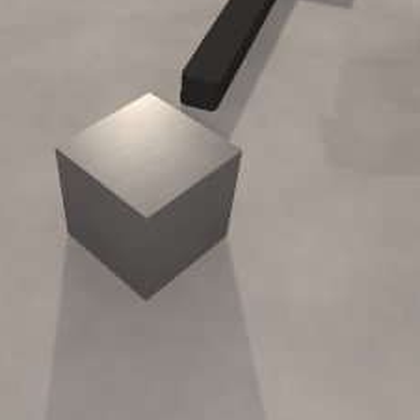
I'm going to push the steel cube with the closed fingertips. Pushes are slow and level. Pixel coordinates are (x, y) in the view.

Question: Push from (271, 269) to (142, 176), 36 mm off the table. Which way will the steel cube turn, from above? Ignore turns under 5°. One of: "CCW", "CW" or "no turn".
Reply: CW
